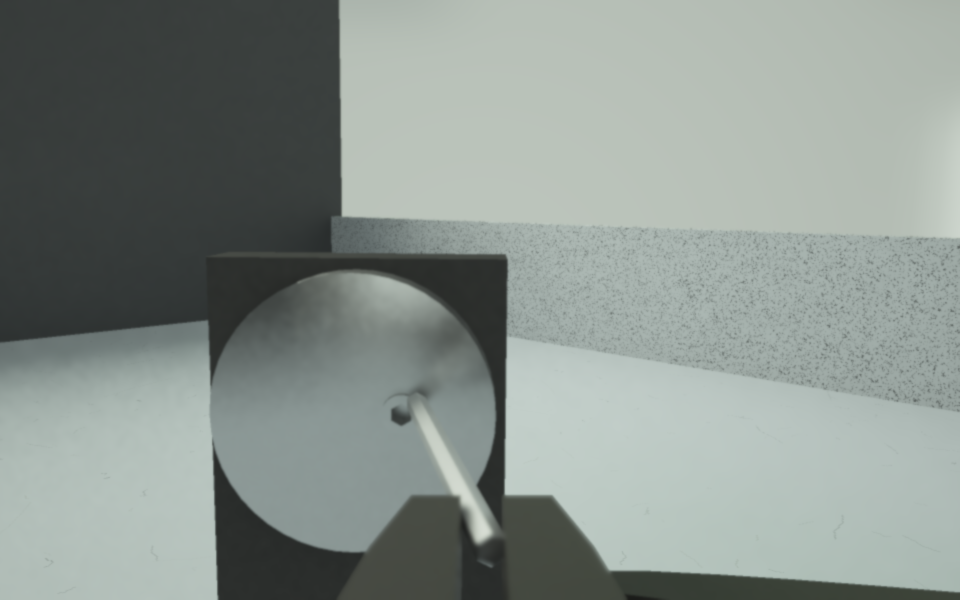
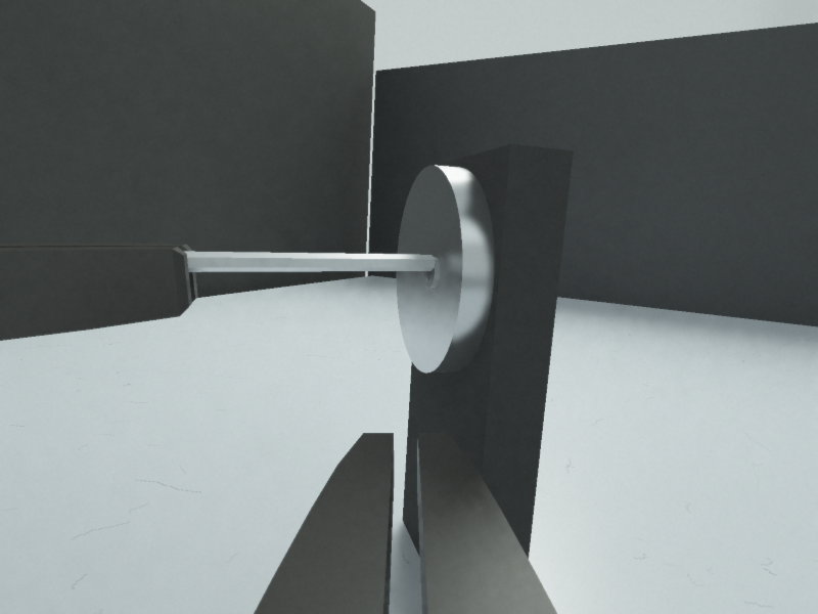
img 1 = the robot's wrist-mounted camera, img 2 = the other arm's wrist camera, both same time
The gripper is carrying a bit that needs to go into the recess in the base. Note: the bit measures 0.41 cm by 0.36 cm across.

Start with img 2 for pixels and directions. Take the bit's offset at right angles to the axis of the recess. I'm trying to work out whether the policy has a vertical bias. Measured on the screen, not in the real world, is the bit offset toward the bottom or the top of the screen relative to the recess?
Top
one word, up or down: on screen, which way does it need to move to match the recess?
down
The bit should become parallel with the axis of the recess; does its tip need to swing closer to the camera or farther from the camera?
closer
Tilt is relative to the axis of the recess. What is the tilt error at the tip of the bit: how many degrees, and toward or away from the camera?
12° away from the camera
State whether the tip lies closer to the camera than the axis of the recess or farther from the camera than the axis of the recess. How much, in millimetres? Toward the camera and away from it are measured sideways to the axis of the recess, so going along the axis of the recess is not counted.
3.2 mm closer
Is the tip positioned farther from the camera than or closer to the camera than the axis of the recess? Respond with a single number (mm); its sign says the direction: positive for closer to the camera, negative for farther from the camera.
+3.2
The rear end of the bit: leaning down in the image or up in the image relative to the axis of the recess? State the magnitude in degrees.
1° down
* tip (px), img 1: (416,402)
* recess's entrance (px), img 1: (401,414)
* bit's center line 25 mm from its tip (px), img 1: (435,440)
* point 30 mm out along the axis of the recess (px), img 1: (382,464)
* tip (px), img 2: (431,262)
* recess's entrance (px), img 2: (429,272)
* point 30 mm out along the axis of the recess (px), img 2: (313,269)
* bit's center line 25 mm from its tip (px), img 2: (339,262)
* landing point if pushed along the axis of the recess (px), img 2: (433,262)
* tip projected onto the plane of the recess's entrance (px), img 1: (416,401)
